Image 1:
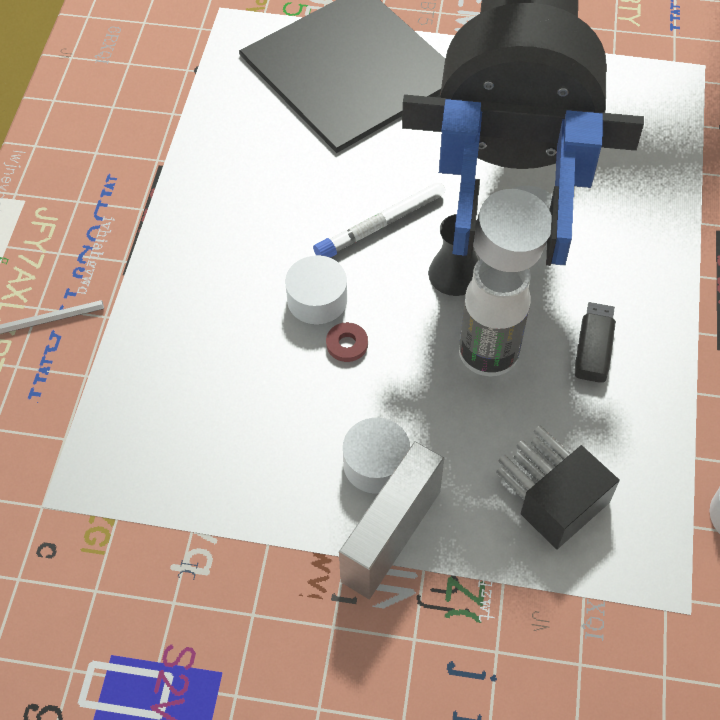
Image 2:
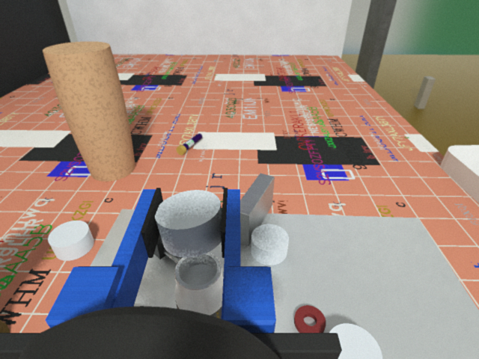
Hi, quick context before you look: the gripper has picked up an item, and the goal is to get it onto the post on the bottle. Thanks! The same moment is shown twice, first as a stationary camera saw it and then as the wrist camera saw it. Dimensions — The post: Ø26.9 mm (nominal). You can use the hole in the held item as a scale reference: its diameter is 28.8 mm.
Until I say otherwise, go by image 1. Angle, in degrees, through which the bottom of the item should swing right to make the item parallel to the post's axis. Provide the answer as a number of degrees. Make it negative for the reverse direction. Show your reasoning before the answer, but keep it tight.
Bottom at [507, 241]
10 mm back along its center line: [512, 229]
If it were straight, that would be at [510, 227]
The difference has a component of 2.5 px right
At about 2.27 px/mm, that's 2.5 / 2.27 = 1.1 mm
Its top leans asin(1.1 / 10) = 6° that way, so its bottom points left
Answer: 6
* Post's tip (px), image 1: [502, 273]
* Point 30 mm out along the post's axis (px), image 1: [508, 234]
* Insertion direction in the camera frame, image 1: [0.01, 0.52, 0.85]
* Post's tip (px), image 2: [198, 268]
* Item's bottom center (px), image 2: [194, 235]
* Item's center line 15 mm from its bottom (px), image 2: [188, 212]
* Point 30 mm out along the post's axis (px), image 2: [193, 231]
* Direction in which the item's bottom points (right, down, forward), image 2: [0.10, 0.86, 0.50]
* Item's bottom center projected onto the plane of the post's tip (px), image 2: [198, 267]
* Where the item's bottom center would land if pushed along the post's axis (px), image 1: [501, 275]
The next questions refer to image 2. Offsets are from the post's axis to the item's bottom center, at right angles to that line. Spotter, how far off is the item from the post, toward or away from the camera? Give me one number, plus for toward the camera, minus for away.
-1.1 mm
